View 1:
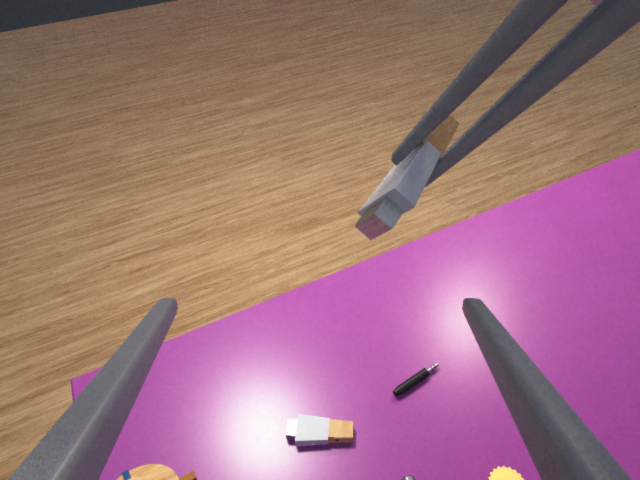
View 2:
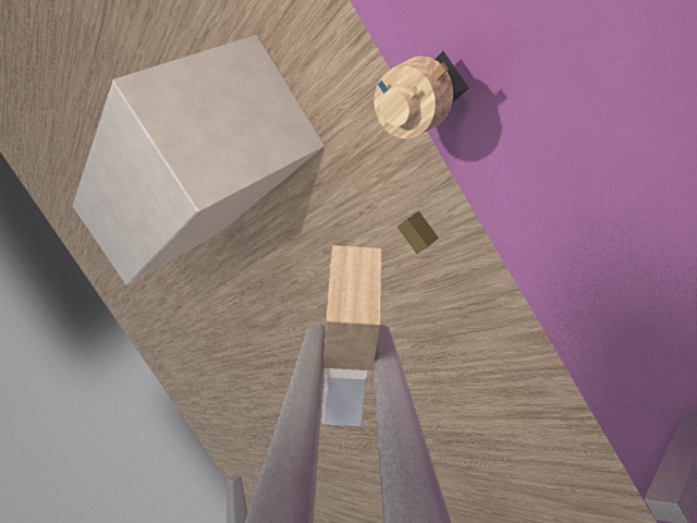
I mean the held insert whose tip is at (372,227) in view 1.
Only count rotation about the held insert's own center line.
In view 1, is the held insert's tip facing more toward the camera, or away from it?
toward

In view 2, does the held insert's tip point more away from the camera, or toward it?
away

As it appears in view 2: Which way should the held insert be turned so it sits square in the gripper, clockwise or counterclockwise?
counterclockwise
